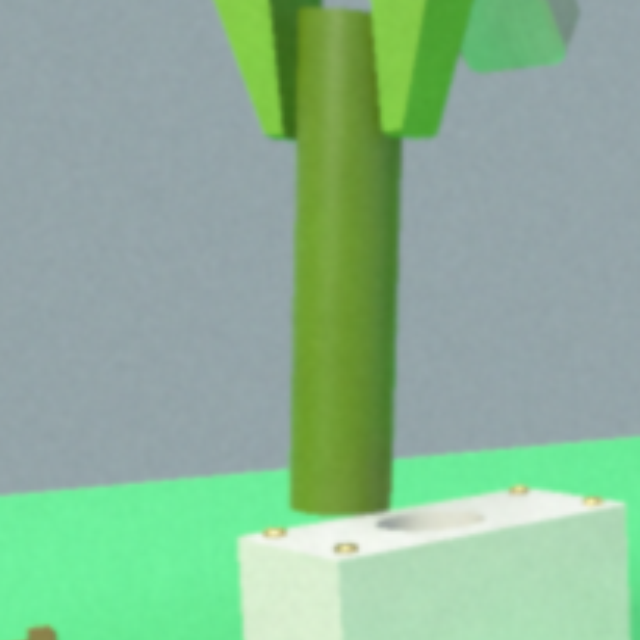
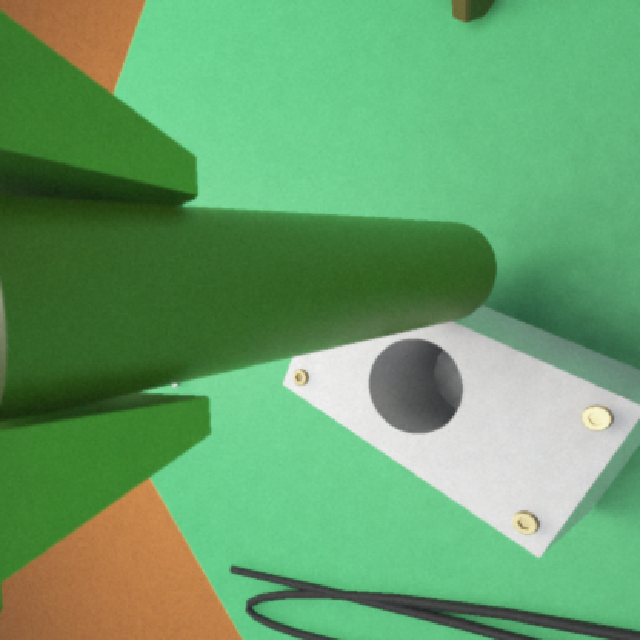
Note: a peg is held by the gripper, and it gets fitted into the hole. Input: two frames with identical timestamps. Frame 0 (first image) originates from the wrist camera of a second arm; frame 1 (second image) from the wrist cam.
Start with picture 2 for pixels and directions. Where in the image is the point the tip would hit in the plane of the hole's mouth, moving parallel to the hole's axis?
[444, 273]
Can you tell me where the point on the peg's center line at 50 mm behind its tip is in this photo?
[318, 283]
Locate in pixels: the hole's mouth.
[412, 386]
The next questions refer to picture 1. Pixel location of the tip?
[340, 506]
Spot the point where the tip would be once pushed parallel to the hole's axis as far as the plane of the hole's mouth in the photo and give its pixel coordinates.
[341, 511]
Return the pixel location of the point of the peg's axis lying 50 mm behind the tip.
[346, 292]
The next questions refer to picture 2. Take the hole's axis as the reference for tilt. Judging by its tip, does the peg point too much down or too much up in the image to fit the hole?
up
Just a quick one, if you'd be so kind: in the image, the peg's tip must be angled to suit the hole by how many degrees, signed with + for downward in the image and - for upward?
+4.7°
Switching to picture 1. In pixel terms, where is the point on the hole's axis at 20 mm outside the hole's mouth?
[426, 432]
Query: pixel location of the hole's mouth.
[431, 521]
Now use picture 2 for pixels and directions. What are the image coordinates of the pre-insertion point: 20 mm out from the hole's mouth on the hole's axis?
[370, 394]
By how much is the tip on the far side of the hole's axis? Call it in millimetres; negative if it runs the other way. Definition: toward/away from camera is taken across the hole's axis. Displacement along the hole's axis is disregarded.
-8.6
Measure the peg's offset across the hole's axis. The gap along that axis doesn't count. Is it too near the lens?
Yes
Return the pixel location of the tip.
[442, 273]
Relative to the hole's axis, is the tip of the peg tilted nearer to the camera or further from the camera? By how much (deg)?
further, 0.3°
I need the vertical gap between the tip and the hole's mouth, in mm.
1.1 mm
